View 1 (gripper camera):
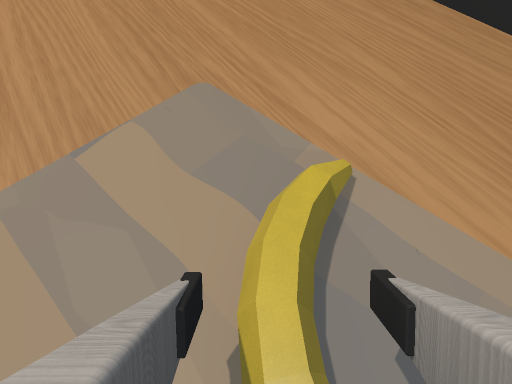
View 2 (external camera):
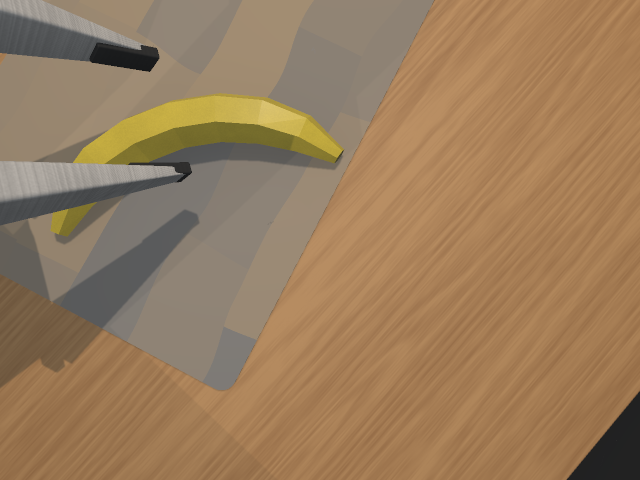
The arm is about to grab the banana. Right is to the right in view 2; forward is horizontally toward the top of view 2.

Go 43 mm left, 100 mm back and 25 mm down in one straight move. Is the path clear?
No.
